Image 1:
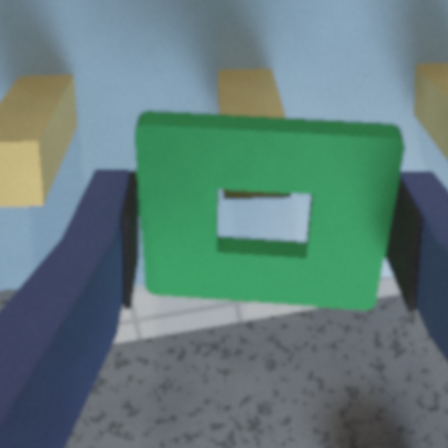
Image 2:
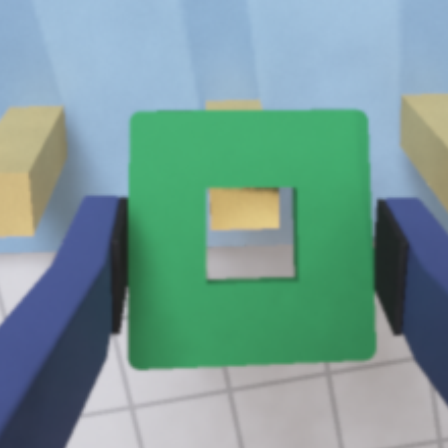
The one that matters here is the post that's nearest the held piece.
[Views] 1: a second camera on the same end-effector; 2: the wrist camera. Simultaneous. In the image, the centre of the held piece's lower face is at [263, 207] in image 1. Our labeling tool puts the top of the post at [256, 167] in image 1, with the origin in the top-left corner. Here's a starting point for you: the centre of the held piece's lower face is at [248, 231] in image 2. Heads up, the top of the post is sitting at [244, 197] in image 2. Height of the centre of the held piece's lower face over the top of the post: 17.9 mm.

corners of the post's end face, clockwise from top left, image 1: [221, 135], [290, 133], [291, 197], [222, 200]
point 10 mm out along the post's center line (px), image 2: [247, 217]
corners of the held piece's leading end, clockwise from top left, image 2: [129, 110], [361, 109], [370, 352], [127, 362]
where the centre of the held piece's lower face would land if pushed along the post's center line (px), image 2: [243, 194]
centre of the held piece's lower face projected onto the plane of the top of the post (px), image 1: [257, 170]
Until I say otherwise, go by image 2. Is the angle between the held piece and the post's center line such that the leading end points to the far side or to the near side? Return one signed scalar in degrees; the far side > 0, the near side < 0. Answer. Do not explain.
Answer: 18
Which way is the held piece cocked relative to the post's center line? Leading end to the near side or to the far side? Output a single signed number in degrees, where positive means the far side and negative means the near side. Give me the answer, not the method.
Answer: 18
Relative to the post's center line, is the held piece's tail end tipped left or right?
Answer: right
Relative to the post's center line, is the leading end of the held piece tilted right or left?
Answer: left
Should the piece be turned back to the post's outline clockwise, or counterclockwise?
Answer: counterclockwise
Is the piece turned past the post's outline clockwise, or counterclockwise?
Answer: clockwise
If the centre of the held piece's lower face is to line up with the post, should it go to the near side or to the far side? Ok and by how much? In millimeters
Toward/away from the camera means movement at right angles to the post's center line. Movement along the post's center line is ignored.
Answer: 0.9 mm to the far side
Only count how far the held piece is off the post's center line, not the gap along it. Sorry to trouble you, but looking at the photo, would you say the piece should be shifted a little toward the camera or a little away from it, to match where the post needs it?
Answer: away
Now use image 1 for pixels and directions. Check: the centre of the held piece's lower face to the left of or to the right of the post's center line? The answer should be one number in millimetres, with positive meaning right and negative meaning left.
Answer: 0.1
